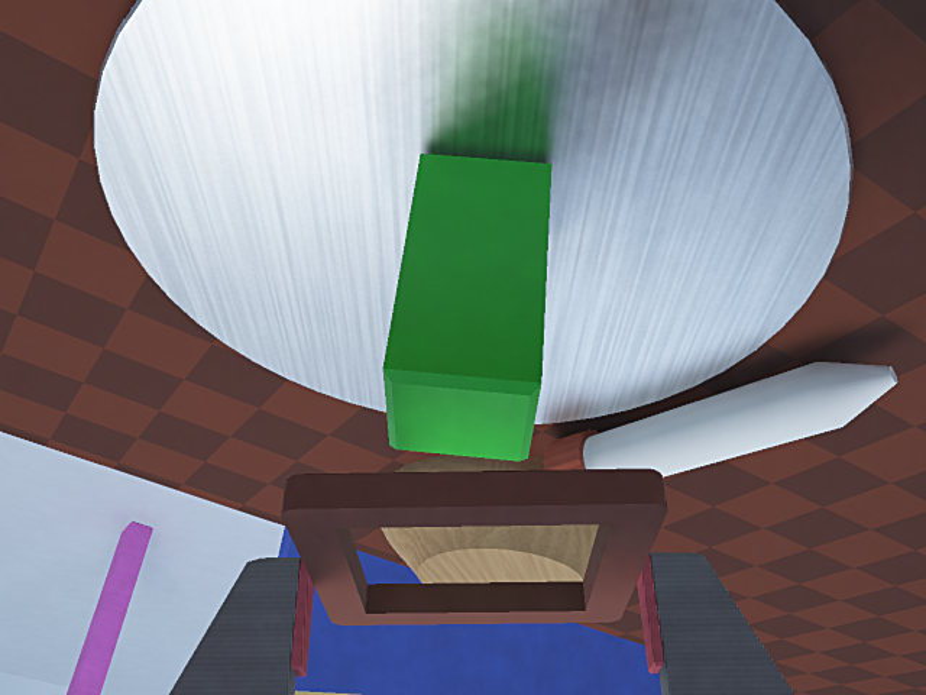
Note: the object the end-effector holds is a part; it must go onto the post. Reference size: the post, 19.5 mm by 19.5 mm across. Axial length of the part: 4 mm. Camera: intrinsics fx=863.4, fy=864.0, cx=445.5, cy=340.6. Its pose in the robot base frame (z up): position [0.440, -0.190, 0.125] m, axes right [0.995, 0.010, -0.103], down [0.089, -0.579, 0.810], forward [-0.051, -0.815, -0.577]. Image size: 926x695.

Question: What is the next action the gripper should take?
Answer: Tilt the part's rear end 6 deg to the left, pivoting on its leading end. Twist it 3 deg clockwise, as seen from its rear end. Move the part 8.9 mm nearer to the camera. Then push it straight on.

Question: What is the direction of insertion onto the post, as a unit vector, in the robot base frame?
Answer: [0.00, 0.00, -1.00]

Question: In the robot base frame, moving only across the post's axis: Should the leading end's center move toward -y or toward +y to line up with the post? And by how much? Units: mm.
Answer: 9.0 mm +y

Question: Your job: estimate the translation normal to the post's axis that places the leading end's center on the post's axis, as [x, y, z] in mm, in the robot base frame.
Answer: [-3.3, 9.0, 0.0]

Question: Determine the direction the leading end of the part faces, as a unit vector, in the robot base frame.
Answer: [-0.10, 0.01, -0.99]

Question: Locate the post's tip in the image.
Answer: [459, 424]

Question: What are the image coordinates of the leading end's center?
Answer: [473, 542]

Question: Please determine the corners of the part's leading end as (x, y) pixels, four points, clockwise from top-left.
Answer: [281, 472], [665, 466], [616, 593], [335, 596]

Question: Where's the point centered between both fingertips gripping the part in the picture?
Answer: [474, 559]

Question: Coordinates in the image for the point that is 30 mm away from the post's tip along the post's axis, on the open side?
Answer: [433, 660]

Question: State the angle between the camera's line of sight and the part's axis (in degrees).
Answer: 69

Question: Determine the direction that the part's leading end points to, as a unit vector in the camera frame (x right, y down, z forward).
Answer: [0.00, -0.82, 0.57]

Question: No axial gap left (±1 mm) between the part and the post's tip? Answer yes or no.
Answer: no

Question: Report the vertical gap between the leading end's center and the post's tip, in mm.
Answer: 12.1

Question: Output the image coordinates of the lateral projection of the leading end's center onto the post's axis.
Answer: [449, 510]

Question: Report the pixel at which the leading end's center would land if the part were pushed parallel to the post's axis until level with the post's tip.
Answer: [481, 459]
